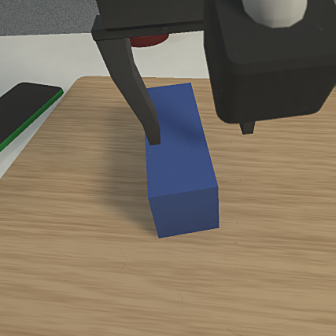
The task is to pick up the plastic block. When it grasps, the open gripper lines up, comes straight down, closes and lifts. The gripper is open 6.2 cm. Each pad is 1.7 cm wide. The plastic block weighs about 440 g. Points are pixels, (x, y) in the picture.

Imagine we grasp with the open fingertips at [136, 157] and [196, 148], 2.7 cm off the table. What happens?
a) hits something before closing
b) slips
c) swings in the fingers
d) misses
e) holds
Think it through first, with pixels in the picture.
Way in: a finger hits the plastic block at [193, 119].
Answer: a
